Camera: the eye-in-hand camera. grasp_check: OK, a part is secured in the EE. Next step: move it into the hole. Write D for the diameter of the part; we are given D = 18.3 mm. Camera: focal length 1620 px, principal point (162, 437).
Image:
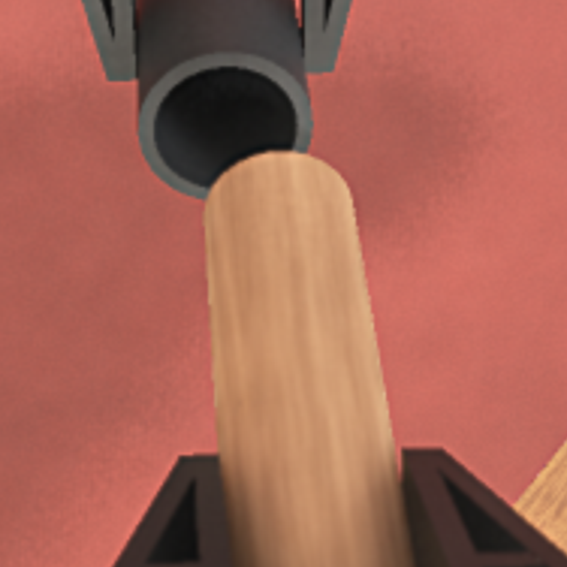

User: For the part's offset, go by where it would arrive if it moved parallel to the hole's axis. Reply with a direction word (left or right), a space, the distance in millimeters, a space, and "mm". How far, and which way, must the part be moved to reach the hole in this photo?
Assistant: left 5.7 mm
